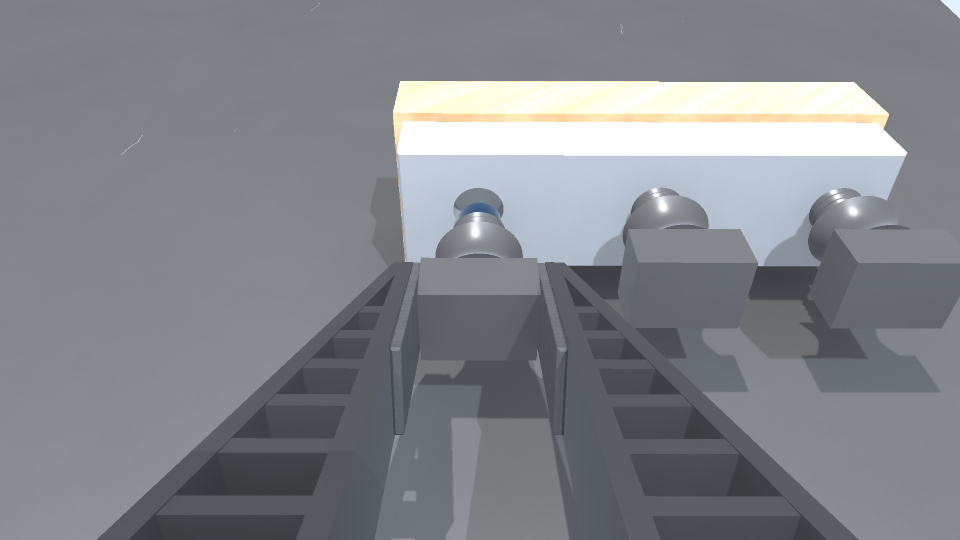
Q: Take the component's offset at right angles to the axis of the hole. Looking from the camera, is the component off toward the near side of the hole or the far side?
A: Far side
